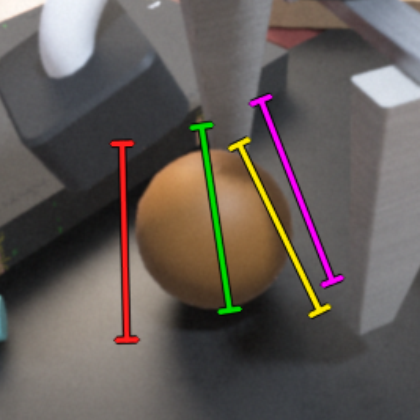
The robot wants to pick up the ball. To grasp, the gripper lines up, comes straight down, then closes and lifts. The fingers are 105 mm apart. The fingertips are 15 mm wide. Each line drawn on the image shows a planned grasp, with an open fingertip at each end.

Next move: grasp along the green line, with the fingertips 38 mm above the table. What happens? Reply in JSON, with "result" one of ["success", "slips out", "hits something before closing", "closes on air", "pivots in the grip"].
{"result": "success"}
